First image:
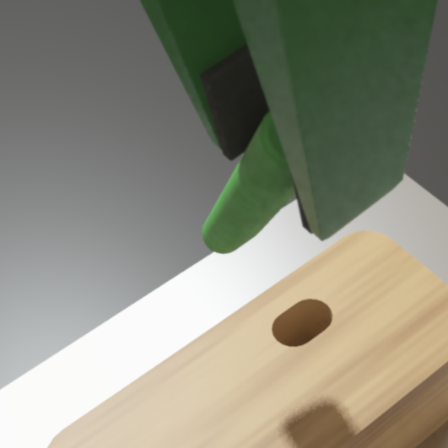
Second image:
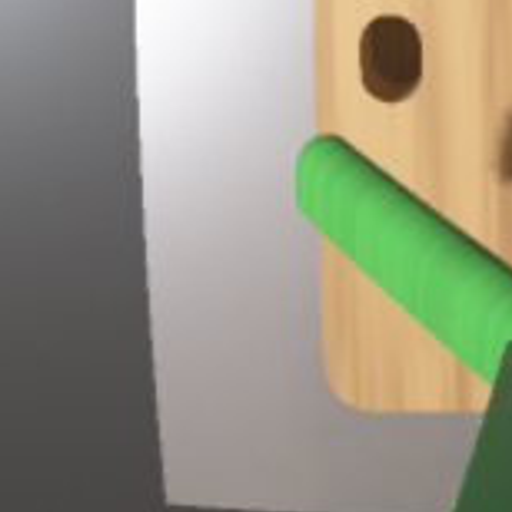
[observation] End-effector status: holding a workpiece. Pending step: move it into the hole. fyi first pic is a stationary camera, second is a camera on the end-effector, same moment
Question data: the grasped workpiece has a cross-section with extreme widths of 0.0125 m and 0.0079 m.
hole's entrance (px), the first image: x=302, y=322
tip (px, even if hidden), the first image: x=232, y=227
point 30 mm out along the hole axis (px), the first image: x=297, y=231
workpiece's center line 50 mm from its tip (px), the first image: x=275, y=169
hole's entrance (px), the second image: x=390, y=59
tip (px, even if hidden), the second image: x=321, y=175
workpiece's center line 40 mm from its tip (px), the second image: x=484, y=311
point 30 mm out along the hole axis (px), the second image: x=372, y=93
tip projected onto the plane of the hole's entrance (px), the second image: x=350, y=123
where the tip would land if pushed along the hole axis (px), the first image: x=245, y=330
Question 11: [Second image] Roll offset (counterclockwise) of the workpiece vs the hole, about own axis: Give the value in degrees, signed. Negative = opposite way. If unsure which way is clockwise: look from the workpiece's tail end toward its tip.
-1.1
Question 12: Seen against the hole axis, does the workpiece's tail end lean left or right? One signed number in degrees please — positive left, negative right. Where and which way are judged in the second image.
-32.0
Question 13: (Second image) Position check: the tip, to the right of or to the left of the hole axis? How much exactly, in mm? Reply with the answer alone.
left, 6.3 mm
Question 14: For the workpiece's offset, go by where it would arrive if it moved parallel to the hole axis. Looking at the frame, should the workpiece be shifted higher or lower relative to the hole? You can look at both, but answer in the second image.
Higher
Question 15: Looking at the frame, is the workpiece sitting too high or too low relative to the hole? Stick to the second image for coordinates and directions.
Too low
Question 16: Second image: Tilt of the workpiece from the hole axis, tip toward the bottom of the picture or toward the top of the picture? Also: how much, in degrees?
up, 9.3°
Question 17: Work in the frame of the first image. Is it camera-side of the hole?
Yes.
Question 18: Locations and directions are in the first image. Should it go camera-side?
No.
